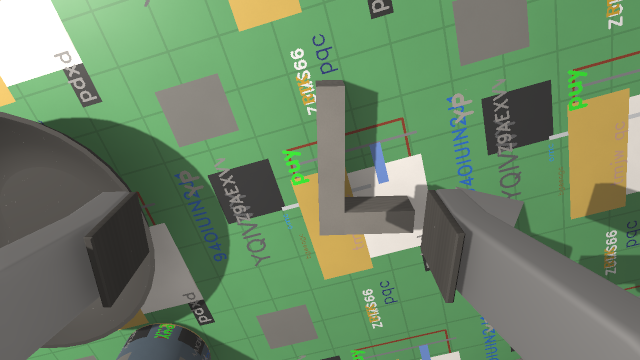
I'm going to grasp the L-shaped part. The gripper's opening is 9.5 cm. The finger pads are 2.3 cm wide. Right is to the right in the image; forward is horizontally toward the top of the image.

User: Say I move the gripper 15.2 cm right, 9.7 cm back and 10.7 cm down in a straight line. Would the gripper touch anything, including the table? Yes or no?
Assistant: No
